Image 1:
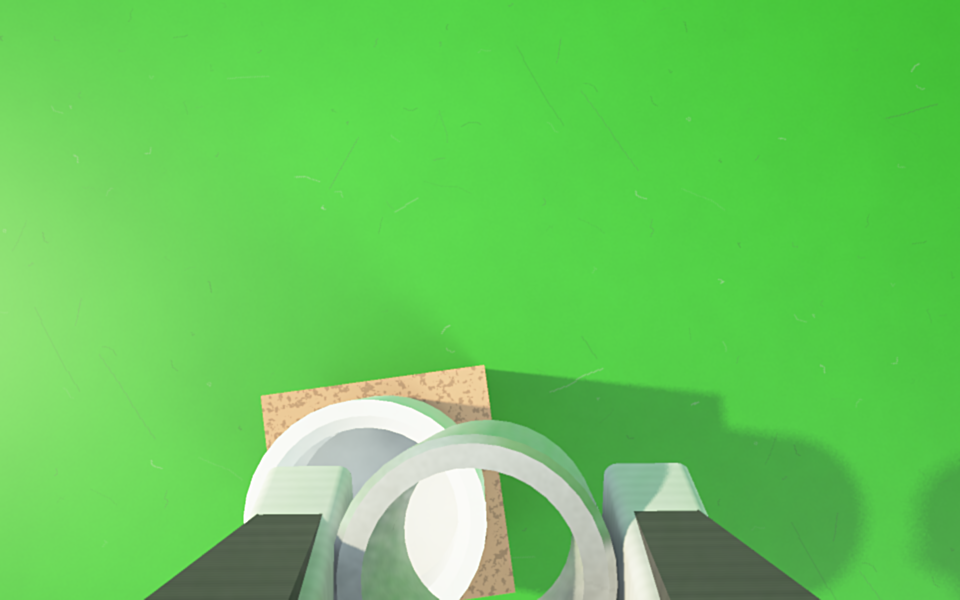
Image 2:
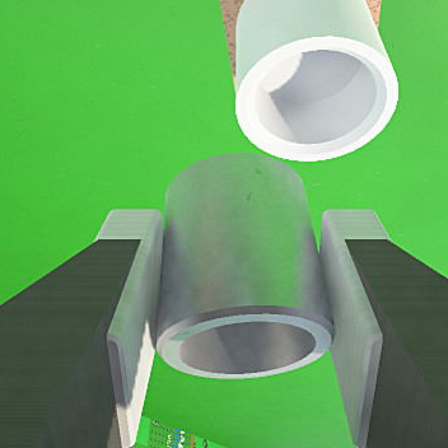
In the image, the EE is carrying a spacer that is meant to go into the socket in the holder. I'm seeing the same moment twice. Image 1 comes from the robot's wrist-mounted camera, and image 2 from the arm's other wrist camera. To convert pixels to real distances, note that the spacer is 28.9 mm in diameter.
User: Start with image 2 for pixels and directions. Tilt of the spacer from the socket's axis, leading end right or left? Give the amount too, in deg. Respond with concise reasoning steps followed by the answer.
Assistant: Leading end at [235, 200]
30 mm back along its center line: [247, 348]
If it were straight, that would be at [235, 349]
The difference has a component of 11.9 px right
At about 6.17 px/mm, that's 11.9 / 6.17 = 1.9 mm
Its tail end leans asin(1.9 / 30) = 4° that way, so its leading end points left
Answer: left, 4 degrees
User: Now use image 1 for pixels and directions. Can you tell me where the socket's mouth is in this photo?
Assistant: [365, 521]
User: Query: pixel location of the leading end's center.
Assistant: [487, 529]
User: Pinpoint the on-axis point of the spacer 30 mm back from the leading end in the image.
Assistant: [471, 580]
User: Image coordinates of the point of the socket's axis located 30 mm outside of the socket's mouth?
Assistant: [336, 558]
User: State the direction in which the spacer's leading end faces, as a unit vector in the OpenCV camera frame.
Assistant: [0.06, 0.08, 1.00]
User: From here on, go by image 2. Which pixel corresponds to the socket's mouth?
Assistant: [315, 106]
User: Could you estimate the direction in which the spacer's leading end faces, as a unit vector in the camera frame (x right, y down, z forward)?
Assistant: [-0.06, -0.72, 0.69]
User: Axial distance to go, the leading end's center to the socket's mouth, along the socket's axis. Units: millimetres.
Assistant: 26.5 mm
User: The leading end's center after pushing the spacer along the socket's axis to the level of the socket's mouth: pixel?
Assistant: [235, 115]
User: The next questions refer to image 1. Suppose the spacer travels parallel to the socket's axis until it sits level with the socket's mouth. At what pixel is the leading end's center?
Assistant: [485, 502]
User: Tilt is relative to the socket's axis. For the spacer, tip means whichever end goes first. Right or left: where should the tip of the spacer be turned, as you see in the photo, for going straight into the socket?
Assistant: left
